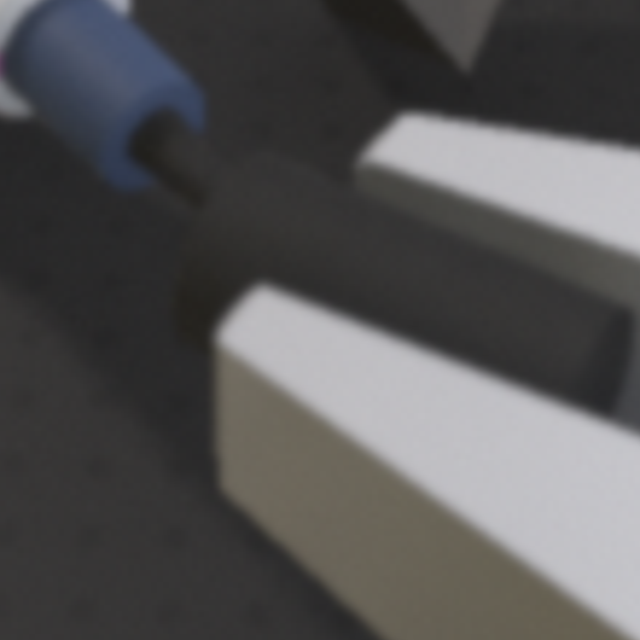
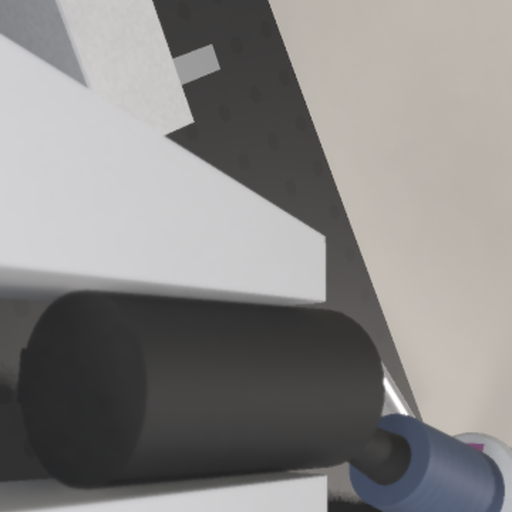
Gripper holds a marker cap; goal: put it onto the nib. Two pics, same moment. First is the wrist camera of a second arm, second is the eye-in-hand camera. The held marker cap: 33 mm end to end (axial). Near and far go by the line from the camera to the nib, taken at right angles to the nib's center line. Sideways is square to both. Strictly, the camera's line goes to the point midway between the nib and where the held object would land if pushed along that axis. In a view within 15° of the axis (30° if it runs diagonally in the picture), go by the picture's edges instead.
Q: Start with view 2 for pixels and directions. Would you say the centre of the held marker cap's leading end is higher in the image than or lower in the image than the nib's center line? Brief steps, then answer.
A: Leading end at [321, 388], nib at [333, 431]
Gap along the axis ≈ 4.4 mm
Pushed straight on, it lands at [345, 401]
Its miss has a component of 31.2 px toward the top of the picture
Scale that way ≈ 9.06 px/mm
Offset = 31.2 / 9.06 = 3.4 mm
Answer: Higher

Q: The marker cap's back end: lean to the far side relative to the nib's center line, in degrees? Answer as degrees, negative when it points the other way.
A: -9

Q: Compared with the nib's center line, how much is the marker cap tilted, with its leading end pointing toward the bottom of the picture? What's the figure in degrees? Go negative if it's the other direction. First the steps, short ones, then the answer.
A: Leading end at [321, 388]
30 mm back along its center line: [107, 389]
If it were straight, that would be at [116, 274]
The difference has a component of 104.9 px toward the bottom of the picture
At about 11.33 px/mm, that's 104.9 / 11.33 = 9.3 mm
Its back end leans asin(9.3 / 30) = 18° that way, so its leading end points toward the top of the picture
Answer: -18
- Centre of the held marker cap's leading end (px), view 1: [226, 246]
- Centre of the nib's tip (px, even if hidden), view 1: [226, 204]
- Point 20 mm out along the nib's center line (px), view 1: [379, 349]
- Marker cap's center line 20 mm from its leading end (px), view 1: [438, 343]
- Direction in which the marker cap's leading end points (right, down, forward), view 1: [-0.85, -0.28, 0.45]
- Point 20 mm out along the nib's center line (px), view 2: [210, 367]
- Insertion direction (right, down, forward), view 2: [0.67, 0.35, 0.66]
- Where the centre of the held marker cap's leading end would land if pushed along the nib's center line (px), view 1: [194, 215]
